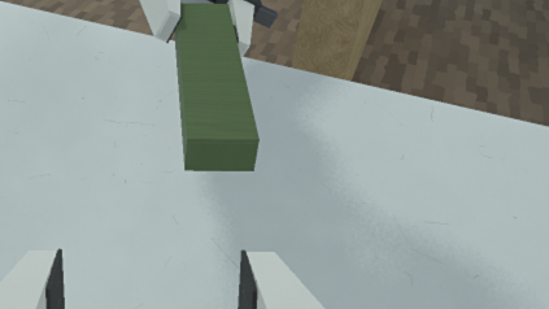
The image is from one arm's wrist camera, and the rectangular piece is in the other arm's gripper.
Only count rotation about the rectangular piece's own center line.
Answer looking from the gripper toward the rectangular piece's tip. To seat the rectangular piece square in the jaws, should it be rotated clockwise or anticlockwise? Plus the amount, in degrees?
anticlockwise, 24 deg
